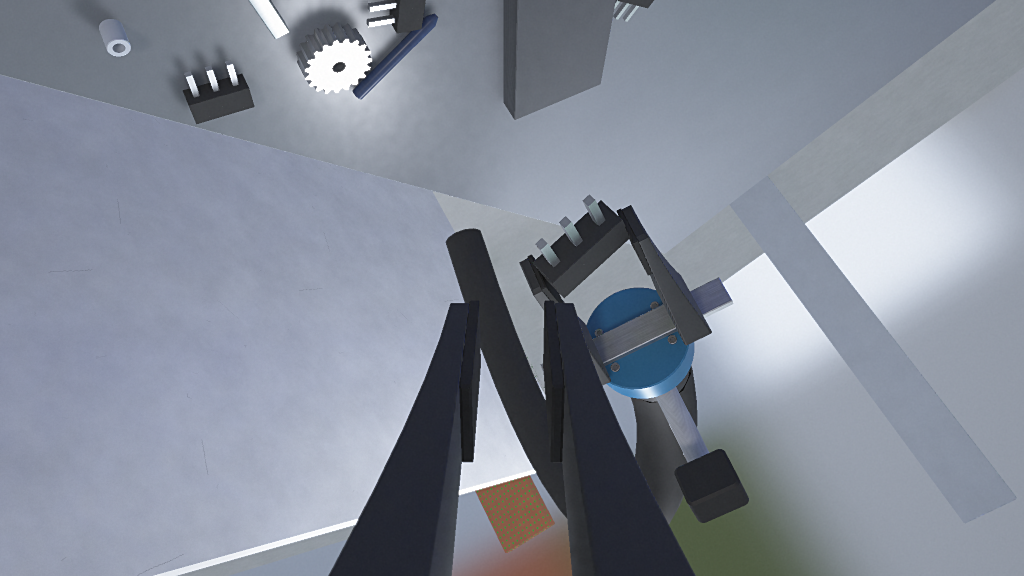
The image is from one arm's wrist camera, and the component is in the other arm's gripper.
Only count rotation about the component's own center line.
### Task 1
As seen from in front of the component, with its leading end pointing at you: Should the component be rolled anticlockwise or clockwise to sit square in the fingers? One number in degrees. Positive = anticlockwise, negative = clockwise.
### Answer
-17
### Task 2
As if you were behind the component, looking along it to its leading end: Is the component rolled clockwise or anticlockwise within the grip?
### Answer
clockwise
